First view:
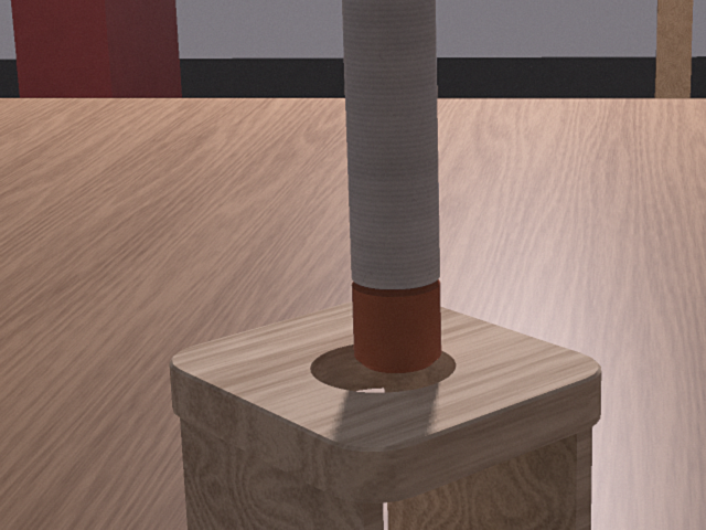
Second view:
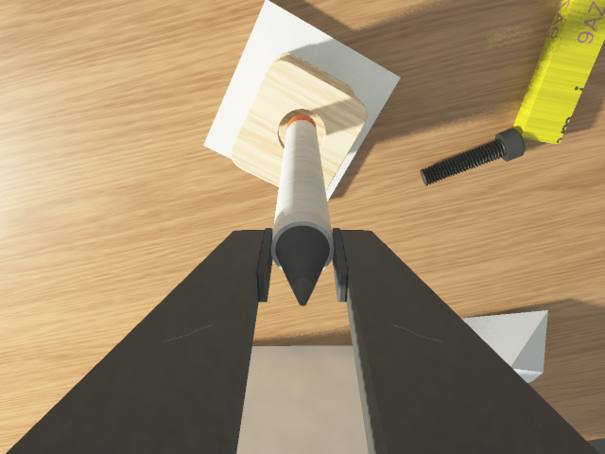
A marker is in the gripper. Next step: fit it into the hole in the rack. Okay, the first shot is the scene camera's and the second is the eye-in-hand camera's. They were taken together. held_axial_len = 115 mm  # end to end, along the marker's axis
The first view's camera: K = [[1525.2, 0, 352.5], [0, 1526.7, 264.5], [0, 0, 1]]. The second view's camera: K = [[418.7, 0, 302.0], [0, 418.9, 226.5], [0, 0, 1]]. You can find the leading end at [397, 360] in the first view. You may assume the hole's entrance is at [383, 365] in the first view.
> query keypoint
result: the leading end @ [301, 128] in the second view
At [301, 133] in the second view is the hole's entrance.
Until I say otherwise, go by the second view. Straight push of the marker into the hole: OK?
Yes. It's lined up and straight, so push it straight in.

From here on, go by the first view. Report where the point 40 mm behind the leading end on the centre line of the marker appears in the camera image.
[390, 54]

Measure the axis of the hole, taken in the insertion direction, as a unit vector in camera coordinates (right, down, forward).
[0.03, 0.96, 0.29]

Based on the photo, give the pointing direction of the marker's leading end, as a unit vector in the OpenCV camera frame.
[0.03, 0.96, 0.29]

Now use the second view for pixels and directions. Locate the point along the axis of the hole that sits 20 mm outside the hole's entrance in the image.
[301, 146]

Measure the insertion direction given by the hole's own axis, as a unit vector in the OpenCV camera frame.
[0.00, -0.43, 0.90]

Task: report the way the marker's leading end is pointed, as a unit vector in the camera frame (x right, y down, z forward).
[0.00, -0.43, 0.90]

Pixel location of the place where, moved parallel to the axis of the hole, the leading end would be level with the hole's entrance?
[301, 128]

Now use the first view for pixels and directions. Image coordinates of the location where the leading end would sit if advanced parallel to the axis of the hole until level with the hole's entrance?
[398, 367]
